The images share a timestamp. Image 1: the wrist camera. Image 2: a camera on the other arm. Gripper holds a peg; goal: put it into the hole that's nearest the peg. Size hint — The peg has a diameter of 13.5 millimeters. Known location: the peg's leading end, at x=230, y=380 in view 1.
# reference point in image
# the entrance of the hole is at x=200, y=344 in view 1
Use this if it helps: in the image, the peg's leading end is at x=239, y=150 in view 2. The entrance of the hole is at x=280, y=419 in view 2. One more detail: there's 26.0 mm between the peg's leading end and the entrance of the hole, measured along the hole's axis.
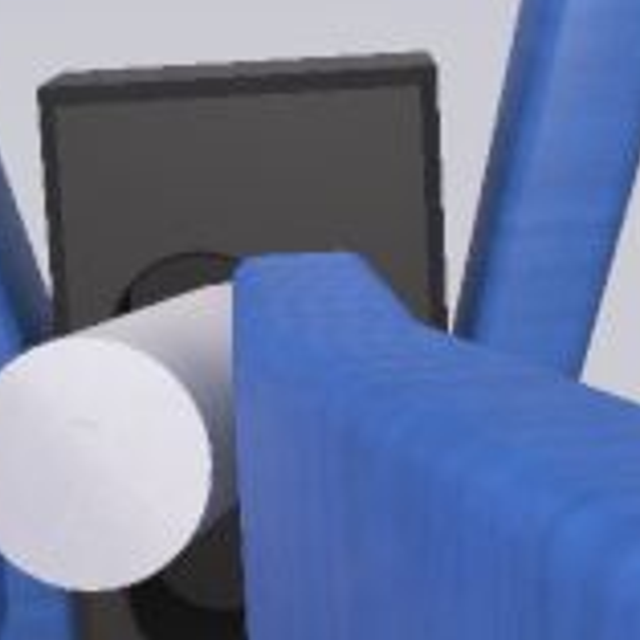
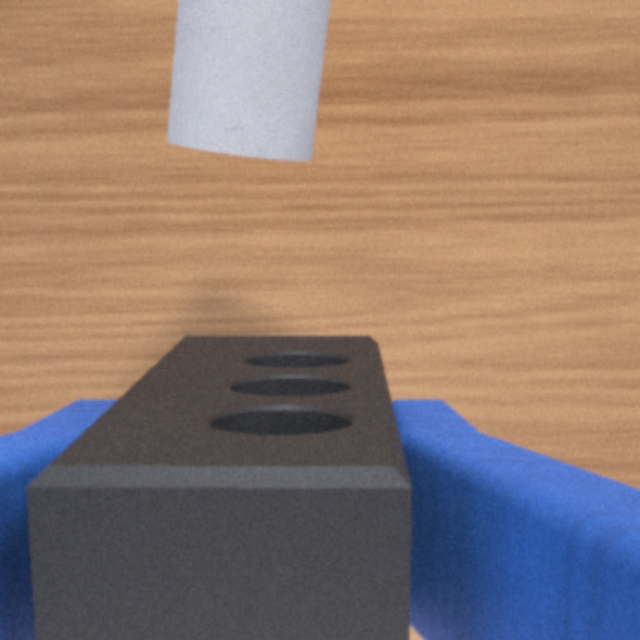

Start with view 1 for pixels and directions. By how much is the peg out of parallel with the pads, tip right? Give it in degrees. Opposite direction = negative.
9
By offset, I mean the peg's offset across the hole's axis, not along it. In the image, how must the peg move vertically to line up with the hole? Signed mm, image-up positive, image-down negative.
-2 mm
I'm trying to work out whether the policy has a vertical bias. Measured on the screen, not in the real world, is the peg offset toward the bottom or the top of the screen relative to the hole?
Top
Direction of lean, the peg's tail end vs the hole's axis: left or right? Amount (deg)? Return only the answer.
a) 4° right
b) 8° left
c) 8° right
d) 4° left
b
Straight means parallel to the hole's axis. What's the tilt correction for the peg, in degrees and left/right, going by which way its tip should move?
8° left
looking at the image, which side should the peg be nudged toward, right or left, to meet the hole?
left
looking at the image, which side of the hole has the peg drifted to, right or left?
right
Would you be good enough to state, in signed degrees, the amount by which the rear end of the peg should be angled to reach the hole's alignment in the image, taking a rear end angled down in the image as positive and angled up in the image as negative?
+4°
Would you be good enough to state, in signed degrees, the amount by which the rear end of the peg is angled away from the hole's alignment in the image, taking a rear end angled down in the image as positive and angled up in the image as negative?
-4°
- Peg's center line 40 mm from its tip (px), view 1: x=104, y=454
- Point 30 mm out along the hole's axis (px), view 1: x=178, y=417
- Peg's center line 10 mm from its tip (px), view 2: x=251, y=37
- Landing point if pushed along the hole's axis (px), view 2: x=244, y=422
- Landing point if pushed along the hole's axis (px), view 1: x=242, y=321
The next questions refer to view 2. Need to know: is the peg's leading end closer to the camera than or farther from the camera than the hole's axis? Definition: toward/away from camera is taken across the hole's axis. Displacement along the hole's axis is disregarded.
Closer
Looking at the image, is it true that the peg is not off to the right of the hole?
Yes
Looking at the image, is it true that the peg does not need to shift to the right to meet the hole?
No
